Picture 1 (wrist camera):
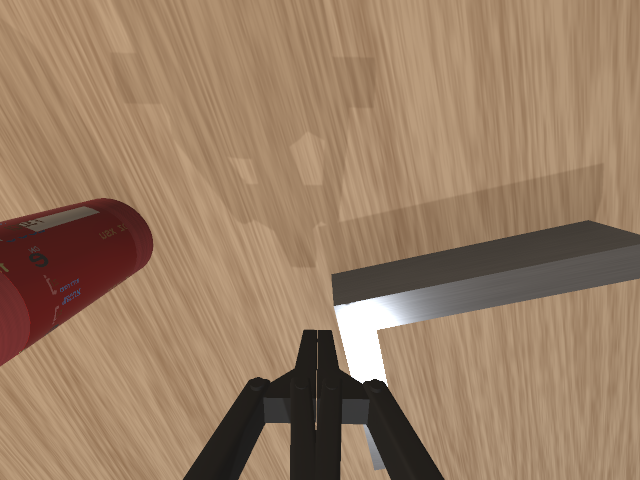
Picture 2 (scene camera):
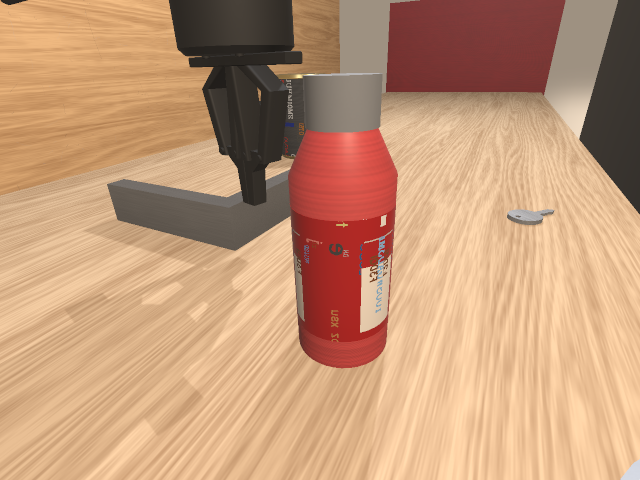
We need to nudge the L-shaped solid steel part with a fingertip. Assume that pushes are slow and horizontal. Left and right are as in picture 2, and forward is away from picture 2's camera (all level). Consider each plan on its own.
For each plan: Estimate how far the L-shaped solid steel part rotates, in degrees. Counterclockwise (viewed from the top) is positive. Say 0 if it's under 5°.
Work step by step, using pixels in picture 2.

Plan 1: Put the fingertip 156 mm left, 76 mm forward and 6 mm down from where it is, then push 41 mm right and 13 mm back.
Center of mass: (214, 207)
Path: (98, 184) to (136, 187)
Looking along the push, its line passes 1 mm left of the center of mass.
That leaves almost no lever to turn it.
Answer: 0

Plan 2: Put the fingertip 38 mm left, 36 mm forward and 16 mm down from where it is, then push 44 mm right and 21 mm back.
Center of mass: (214, 207)
Path: (217, 207) to (267, 215)
Looking along the push, its line passes 1 mm right of the center of mass.
That leaves almost no lever to turn it.
Answer: 0
